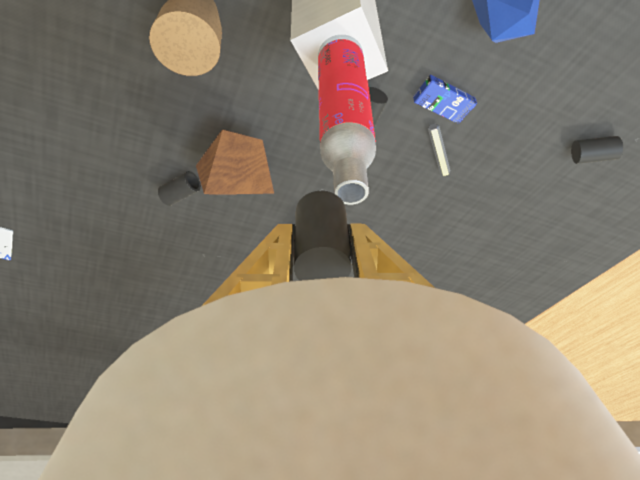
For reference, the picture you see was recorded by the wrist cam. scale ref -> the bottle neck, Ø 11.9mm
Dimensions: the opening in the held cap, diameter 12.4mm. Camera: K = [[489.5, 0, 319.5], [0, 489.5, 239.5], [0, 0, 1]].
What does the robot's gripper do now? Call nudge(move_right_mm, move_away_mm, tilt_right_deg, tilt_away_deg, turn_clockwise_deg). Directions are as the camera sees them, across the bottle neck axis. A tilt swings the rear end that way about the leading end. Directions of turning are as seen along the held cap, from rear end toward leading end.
nudge(10.6, 0.7, -1, 11, 0)
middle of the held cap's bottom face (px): (320, 210)
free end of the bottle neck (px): (351, 193)
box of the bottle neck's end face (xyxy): [334, 180, 368, 204]
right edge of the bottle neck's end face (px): (368, 192)
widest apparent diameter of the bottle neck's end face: 35 px
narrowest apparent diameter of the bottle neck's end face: 24 px
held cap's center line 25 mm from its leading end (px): (322, 261)
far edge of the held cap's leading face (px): (322, 230)
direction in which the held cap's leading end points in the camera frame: [-0.02, -0.64, 0.77]
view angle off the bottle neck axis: 46.2°
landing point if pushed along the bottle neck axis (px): (320, 193)
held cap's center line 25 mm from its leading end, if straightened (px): (322, 272)
